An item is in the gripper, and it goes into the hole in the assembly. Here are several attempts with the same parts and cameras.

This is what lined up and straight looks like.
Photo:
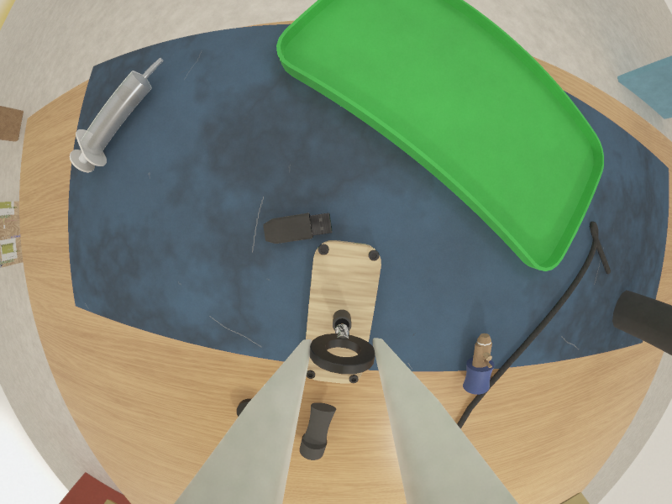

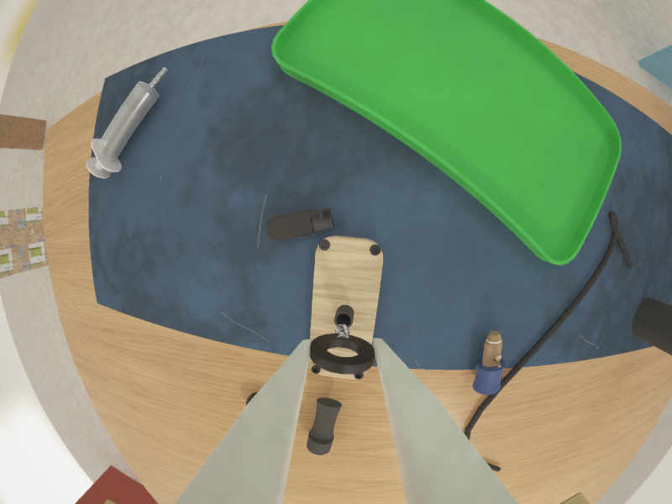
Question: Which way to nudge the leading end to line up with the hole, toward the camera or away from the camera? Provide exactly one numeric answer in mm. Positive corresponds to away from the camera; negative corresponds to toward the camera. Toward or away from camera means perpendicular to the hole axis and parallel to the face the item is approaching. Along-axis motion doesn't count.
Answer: -3
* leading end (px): (342, 329)
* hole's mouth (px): (343, 320)
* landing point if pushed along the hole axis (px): (343, 324)
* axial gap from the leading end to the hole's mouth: 7 mm
